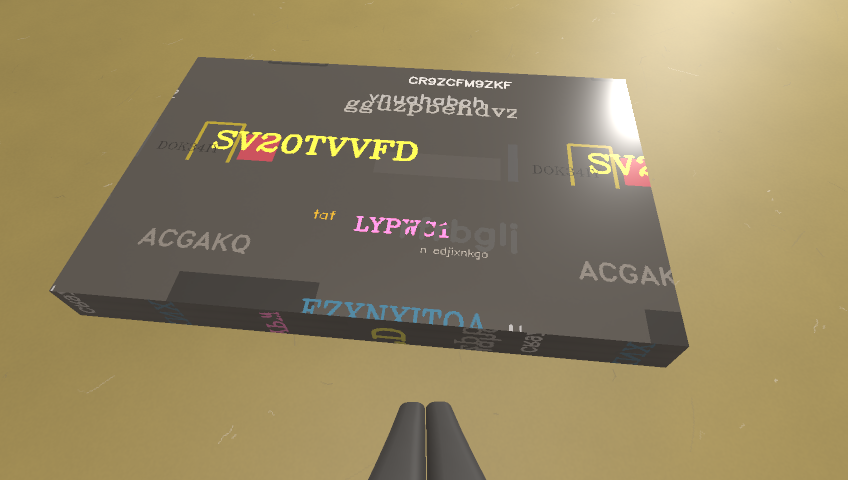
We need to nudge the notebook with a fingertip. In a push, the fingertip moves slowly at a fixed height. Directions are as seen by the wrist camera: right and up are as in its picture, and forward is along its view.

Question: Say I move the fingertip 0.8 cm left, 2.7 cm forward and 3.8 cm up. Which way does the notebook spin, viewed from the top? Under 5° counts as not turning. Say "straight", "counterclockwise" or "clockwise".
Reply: straight
